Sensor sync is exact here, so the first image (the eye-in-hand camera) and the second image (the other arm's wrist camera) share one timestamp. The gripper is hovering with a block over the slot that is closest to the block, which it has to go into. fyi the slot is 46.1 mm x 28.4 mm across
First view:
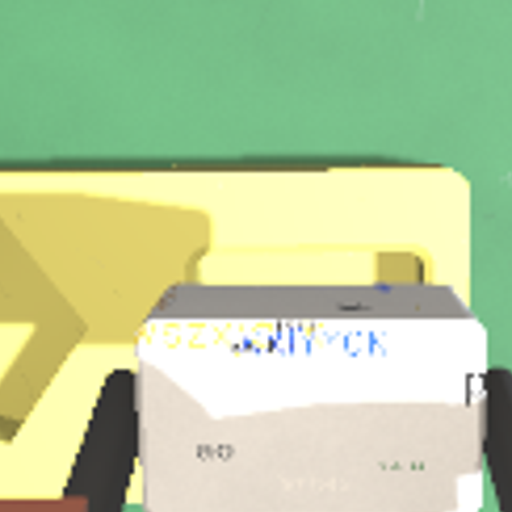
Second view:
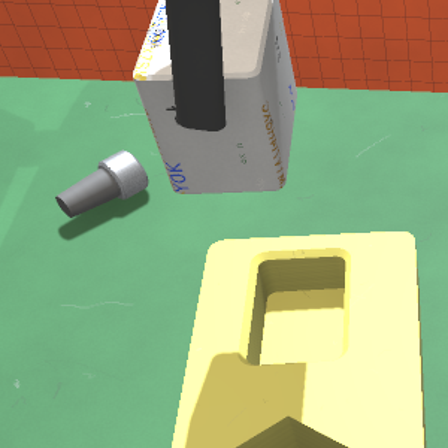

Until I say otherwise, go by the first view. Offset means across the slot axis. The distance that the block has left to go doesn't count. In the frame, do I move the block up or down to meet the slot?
down
